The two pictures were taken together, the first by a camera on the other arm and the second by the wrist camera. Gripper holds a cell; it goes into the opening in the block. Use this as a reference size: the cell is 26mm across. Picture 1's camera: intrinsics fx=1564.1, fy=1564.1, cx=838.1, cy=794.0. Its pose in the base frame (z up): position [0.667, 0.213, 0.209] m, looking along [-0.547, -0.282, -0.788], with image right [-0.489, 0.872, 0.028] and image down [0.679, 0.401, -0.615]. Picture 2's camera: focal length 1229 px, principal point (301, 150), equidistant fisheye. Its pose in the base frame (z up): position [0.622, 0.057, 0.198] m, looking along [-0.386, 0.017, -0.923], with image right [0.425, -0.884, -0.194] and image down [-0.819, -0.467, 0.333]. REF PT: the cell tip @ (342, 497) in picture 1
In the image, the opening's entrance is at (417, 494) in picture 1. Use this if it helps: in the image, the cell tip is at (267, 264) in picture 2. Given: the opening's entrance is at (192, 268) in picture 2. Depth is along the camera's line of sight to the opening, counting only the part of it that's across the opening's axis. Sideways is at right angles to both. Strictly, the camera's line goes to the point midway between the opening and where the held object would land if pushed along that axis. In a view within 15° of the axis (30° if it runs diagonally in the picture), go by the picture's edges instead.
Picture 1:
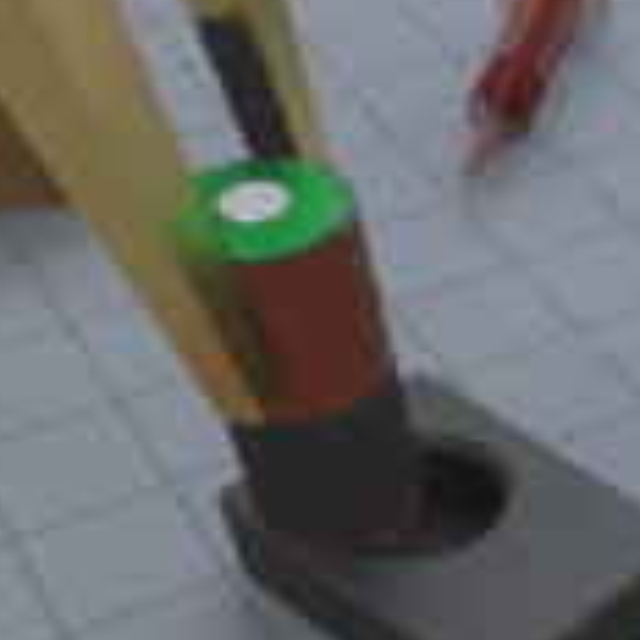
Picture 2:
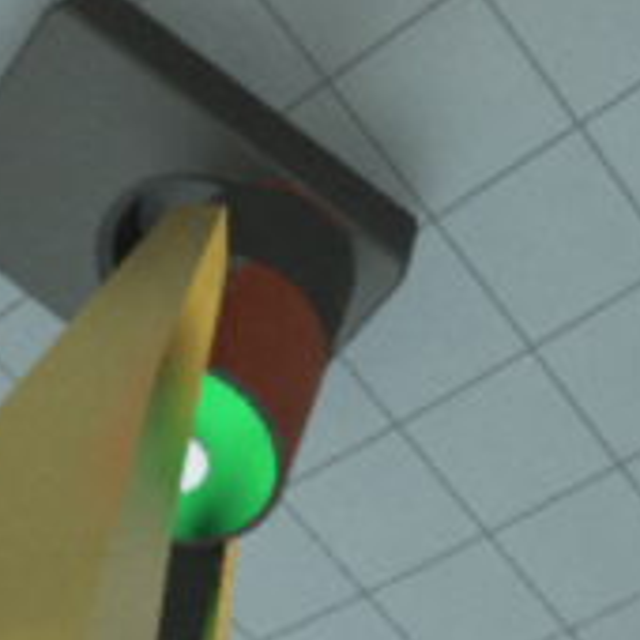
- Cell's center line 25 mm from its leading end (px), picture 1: (302, 365)
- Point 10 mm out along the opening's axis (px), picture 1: (405, 444)
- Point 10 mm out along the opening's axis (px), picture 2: (172, 298)
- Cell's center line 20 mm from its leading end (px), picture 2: (235, 328)
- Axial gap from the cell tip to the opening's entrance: 0.2 mm
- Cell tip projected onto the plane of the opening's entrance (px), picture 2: (268, 263)
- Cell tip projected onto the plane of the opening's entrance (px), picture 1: (342, 498)

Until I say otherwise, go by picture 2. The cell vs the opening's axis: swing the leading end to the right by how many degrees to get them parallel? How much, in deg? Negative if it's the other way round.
0

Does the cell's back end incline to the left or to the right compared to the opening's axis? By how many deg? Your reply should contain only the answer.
0°

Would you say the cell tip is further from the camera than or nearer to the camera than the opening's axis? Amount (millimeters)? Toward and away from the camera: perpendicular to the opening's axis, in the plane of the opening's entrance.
7.2 mm nearer

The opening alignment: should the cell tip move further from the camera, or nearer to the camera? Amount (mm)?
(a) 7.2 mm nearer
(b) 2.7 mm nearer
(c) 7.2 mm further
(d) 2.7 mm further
c

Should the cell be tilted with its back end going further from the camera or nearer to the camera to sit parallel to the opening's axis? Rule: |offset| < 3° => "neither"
neither

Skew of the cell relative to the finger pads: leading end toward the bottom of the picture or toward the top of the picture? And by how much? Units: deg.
0°

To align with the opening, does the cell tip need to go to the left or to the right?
Left

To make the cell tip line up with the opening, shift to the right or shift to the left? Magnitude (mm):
9.2 mm left

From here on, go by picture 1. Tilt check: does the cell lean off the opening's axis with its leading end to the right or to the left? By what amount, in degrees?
0°
